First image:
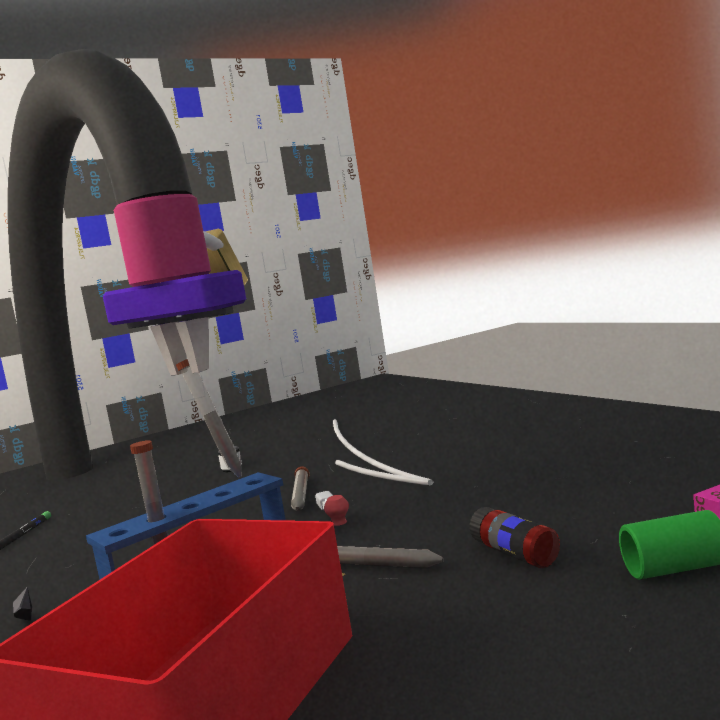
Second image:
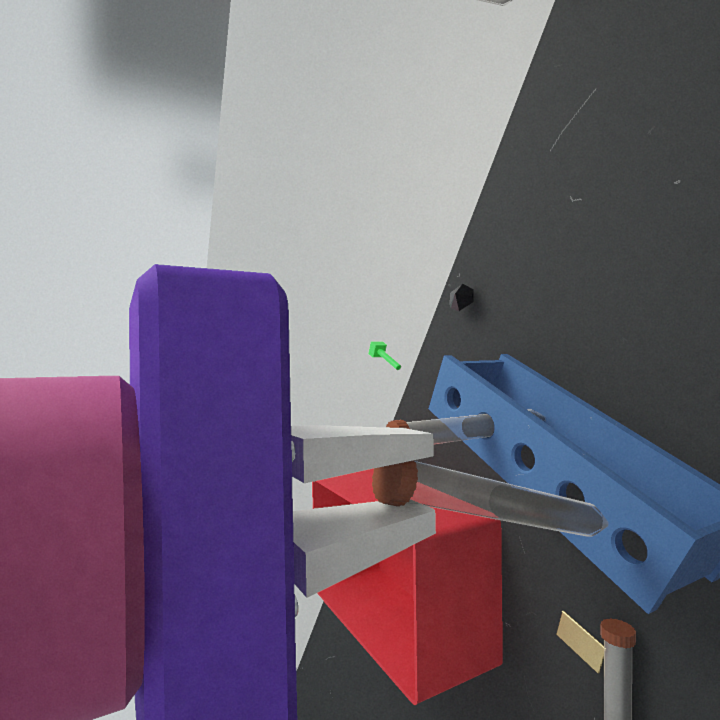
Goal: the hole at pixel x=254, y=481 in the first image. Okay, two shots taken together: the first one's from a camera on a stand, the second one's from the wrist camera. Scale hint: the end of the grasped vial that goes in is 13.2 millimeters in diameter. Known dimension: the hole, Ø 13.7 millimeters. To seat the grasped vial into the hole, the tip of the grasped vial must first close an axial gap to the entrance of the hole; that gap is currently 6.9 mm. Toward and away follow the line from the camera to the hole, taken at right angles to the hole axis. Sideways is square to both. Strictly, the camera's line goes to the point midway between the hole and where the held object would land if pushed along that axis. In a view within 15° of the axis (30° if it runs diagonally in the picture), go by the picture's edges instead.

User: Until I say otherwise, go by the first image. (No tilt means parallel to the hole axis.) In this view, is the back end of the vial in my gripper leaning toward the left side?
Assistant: Yes
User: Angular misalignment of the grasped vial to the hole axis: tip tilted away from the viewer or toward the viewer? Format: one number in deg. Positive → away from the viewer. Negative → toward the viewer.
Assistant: -11
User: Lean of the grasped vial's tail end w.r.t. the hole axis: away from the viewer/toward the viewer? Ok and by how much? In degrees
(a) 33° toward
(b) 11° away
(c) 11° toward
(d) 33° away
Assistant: b
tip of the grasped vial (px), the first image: (240, 476)
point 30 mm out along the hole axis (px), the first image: (248, 448)
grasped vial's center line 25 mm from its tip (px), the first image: (227, 451)
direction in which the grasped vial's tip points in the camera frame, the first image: [0.43, 0.90, 0.01]
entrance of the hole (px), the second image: (629, 547)
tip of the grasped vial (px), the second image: (604, 523)
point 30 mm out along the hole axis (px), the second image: (582, 564)
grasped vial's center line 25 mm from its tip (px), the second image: (566, 515)
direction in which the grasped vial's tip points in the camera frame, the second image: [0.84, 0.29, 0.45]
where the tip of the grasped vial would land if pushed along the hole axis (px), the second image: (614, 520)
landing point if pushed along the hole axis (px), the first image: (241, 484)
